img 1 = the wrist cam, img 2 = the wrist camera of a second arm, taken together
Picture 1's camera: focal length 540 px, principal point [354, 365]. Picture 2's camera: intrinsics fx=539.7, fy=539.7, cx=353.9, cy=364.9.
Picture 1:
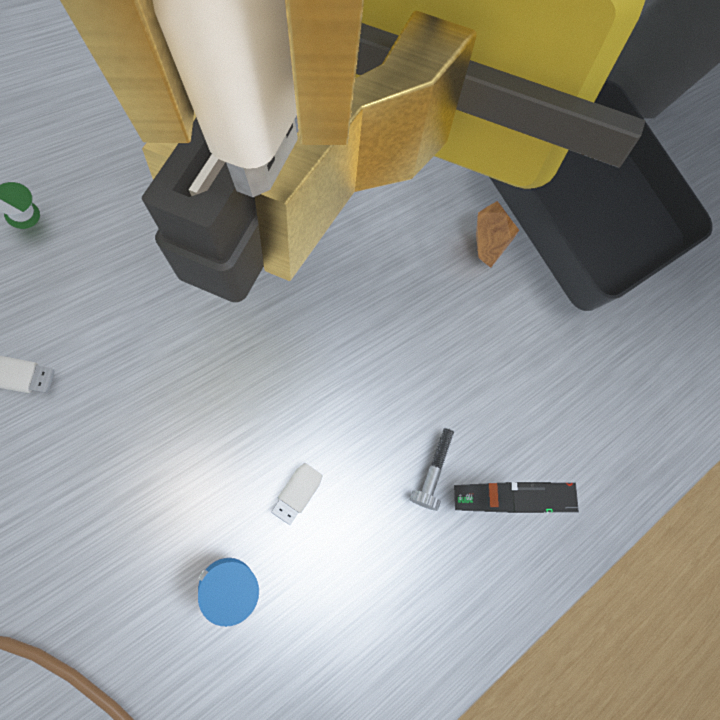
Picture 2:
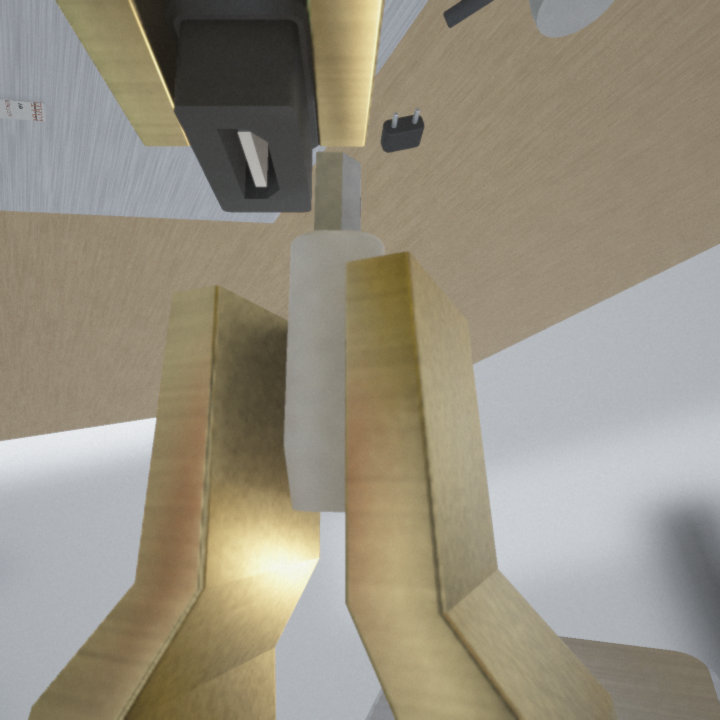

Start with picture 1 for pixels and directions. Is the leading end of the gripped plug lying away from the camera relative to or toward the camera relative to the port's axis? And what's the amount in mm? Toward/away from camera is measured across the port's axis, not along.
Toward, 5.3 mm
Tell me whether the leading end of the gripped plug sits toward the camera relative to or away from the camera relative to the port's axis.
Toward
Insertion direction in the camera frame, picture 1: [-0.02, 0.33, 0.95]
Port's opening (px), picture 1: [208, 161]
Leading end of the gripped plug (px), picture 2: [341, 184]
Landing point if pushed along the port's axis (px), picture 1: [273, 174]
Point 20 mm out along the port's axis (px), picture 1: [170, 50]
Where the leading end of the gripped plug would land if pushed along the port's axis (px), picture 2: [341, 158]
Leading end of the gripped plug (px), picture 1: [270, 160]
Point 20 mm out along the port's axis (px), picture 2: [246, 331]
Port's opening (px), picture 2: [253, 167]
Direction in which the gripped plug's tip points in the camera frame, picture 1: [0.01, 0.29, 0.96]
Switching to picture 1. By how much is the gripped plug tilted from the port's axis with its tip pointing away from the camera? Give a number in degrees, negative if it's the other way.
1
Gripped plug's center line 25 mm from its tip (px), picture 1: [233, 7]
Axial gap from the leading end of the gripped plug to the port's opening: 3.3 mm
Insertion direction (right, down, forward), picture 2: [0.00, -0.98, 0.20]
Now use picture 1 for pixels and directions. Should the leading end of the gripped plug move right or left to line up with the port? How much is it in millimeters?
Left, 9.3 mm
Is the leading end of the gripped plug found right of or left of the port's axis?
Right
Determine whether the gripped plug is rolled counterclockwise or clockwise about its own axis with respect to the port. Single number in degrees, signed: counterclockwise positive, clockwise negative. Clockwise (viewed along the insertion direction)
1
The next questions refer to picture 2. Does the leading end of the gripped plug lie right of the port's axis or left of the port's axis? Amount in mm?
Right, 10.2 mm
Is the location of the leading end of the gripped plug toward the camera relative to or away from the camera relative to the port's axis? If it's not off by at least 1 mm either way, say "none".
Toward
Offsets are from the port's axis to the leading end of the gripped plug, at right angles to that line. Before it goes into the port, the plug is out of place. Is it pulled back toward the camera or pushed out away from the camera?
Pulled back
